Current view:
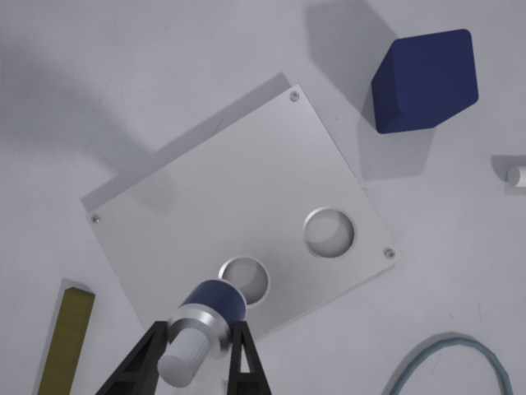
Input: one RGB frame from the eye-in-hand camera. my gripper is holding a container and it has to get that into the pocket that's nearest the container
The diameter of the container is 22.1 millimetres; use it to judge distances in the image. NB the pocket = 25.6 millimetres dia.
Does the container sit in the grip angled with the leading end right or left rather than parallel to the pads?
right
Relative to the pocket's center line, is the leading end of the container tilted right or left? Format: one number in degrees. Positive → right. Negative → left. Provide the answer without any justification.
7
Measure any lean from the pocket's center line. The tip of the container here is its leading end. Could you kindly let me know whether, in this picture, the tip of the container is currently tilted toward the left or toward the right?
The tip is tilted toward the right.
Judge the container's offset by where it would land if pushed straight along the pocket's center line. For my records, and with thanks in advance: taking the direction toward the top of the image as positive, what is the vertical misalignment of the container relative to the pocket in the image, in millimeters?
+3.8 mm
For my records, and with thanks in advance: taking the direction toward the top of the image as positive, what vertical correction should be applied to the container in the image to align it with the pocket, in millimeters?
-3.8 mm
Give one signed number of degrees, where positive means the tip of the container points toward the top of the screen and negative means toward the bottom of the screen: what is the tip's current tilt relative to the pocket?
16
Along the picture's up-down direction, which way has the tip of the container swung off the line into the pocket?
Upward
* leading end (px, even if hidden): [221, 301]
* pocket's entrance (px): [244, 281]
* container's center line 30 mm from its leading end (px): [184, 356]
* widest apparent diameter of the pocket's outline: 48 px
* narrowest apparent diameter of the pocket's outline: 46 px
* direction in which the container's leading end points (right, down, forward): [0.24, -0.25, 0.94]
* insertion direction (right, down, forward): [0.13, 0.02, 0.99]
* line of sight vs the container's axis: 39°
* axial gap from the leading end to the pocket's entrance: 4.75 cm
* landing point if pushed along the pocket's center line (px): [243, 274]
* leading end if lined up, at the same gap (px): [221, 311]
